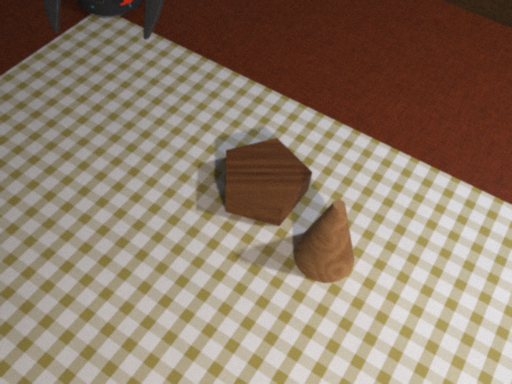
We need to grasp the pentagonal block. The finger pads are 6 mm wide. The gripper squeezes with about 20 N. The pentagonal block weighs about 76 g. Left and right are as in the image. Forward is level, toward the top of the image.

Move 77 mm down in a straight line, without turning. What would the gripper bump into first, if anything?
Nothing
